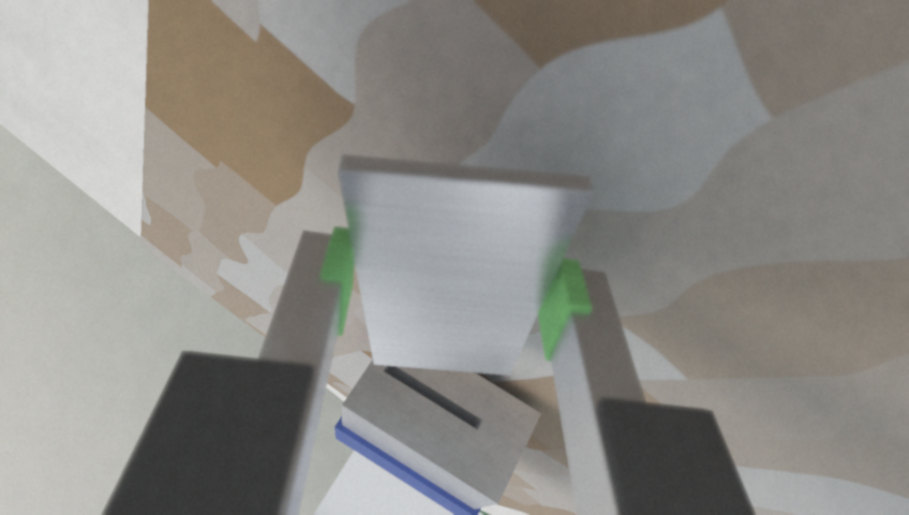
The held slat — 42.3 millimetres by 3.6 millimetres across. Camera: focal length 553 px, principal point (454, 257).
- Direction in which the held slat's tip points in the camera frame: [-0.06, 0.51, 0.86]
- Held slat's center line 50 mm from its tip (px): (451, 291)
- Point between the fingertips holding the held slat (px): (452, 272)
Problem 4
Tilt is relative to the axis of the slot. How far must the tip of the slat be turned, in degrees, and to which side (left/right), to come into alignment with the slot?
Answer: 6 degrees, left
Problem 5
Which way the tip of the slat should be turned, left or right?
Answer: It should be turned to the left.
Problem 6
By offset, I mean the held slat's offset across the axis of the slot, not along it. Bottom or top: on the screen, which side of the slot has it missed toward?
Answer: bottom
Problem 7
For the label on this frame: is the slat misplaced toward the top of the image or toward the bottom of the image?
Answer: Bottom
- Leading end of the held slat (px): (442, 364)
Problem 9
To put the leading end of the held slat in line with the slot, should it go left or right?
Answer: Right
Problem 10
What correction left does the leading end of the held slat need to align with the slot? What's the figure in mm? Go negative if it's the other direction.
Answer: -3.7
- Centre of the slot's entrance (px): (432, 395)
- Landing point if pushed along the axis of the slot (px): (423, 398)
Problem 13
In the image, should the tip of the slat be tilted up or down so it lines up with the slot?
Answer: up
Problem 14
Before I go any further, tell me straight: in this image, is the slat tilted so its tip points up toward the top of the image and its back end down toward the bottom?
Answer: No
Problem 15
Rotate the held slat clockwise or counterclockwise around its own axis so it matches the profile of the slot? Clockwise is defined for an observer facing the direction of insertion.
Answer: Clockwise
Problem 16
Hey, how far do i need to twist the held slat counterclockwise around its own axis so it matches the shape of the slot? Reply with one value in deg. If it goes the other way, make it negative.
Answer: -26
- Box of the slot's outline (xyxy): [383, 362, 482, 430]
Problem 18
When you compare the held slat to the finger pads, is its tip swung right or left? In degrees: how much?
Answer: Right, 6°
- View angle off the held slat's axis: 20°
